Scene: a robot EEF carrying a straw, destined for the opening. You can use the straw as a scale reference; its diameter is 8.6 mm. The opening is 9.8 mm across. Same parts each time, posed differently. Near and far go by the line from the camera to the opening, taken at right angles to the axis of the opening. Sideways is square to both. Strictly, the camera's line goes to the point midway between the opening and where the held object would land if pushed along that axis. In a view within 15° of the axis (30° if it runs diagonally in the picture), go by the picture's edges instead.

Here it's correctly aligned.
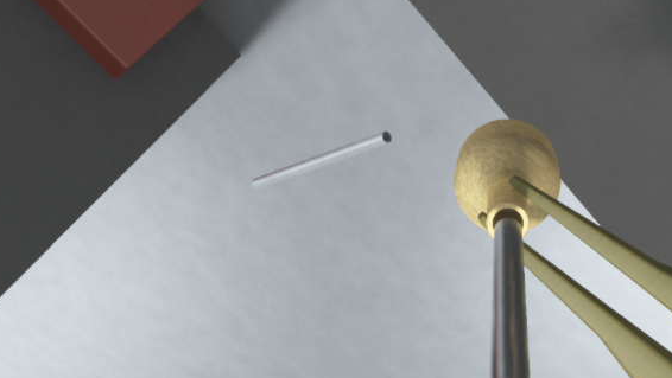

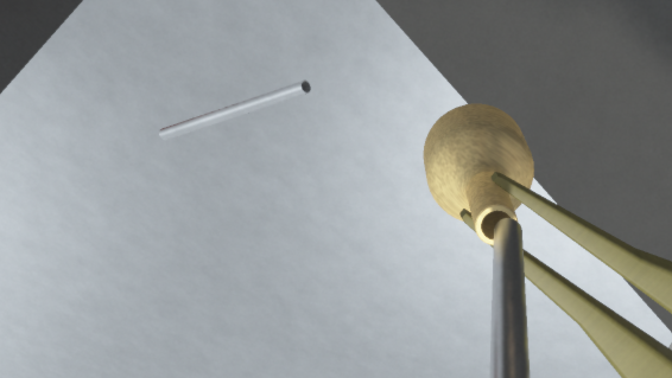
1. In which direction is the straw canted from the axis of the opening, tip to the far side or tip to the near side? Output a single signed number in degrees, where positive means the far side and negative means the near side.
7
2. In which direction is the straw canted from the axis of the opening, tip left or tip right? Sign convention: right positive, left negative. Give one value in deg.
5
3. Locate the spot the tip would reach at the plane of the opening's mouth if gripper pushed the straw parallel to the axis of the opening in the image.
[505, 224]
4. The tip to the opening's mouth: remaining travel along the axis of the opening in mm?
6 mm

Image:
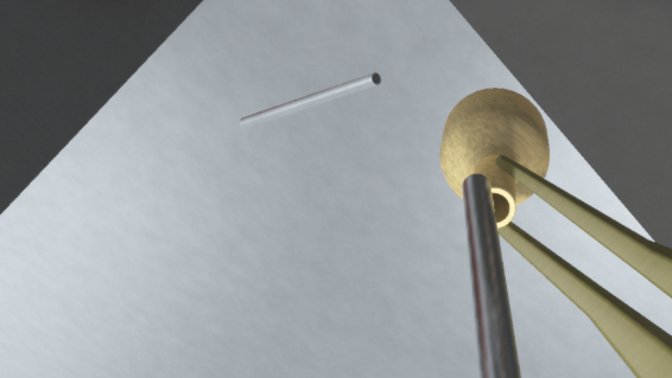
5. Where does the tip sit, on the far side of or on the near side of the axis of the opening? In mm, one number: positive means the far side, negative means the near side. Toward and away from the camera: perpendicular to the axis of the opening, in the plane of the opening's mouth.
-7
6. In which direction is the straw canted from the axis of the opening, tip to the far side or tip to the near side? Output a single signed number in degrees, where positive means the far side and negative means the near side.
-1
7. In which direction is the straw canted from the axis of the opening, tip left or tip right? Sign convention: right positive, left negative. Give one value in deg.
-4
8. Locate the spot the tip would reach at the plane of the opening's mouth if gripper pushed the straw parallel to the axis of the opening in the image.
[476, 185]
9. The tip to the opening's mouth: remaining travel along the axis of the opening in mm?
2 mm

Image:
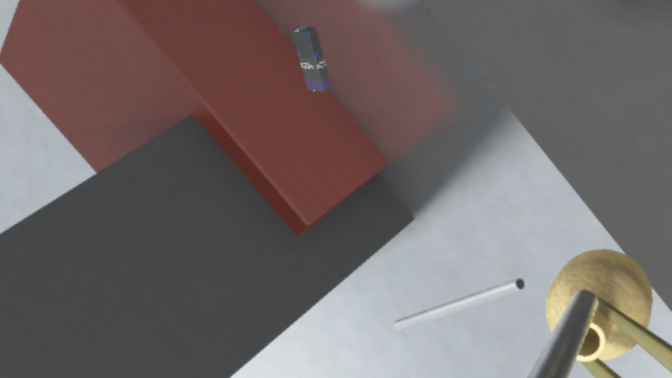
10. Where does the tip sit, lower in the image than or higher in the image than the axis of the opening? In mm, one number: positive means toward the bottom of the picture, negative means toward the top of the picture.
-13
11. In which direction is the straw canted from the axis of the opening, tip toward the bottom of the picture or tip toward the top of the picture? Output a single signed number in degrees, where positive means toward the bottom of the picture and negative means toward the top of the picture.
0
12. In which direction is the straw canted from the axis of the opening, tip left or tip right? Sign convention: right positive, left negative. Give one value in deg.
0
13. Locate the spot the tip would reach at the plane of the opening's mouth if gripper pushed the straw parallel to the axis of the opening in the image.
[585, 301]
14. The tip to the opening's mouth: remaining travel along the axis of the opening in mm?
Hard to tell when looking along the axis: probably 0 to 10 mm. A side view would help.

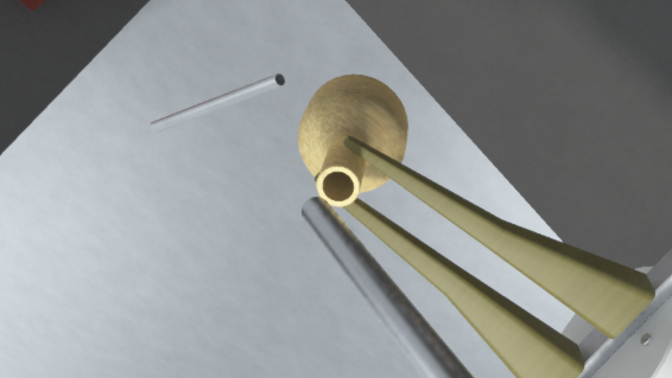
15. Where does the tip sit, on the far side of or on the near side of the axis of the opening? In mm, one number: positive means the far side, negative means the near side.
2
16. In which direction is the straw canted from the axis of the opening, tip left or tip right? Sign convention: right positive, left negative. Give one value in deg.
-20
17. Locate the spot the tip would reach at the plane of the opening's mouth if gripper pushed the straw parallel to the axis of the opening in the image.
[324, 186]
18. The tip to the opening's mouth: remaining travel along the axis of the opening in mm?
22 mm

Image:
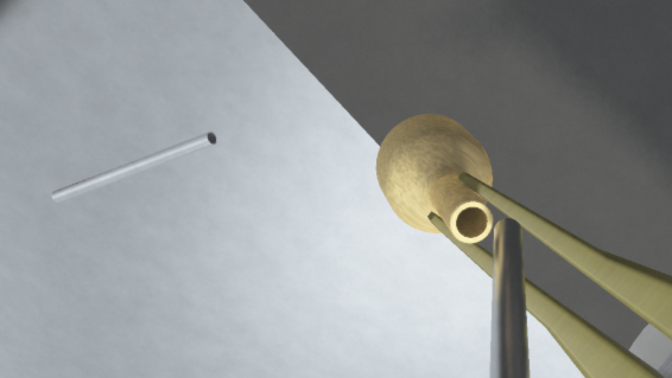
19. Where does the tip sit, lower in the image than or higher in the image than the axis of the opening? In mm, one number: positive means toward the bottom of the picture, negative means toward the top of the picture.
3
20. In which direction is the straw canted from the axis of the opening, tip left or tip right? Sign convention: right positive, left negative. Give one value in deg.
14
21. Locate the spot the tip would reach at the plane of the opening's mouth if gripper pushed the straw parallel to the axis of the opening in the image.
[506, 229]
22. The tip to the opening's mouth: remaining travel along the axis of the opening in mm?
2 mm

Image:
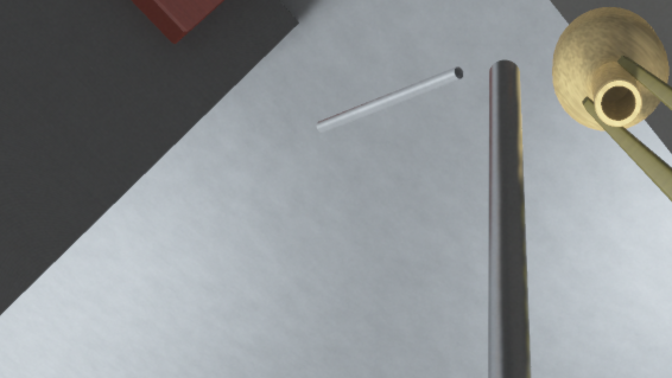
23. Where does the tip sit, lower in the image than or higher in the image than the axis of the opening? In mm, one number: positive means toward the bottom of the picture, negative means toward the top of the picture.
-8
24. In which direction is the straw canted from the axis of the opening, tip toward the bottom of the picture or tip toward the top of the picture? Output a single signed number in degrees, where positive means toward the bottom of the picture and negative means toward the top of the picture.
-20
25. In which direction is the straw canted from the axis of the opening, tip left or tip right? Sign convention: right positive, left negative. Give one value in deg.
-3
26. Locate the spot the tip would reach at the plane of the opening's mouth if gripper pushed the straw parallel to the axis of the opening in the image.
[505, 72]
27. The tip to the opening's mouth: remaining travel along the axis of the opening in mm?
Hard to tell when looking along the axis: probably 0 to 9 mm. A side view would help.

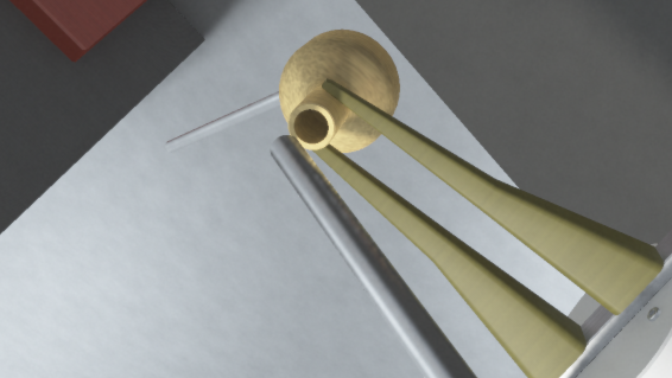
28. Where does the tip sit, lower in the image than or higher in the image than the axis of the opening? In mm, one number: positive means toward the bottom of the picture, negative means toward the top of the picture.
5
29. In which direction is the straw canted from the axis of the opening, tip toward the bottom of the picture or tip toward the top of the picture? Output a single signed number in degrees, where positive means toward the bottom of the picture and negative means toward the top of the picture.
-12
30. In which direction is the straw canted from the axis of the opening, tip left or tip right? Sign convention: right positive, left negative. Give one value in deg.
-26
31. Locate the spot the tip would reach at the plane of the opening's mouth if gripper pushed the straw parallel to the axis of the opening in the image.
[290, 143]
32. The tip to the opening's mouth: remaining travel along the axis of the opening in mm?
Hard to tell when looking along the axis: probably 0 to 13 mm. A side view would help.
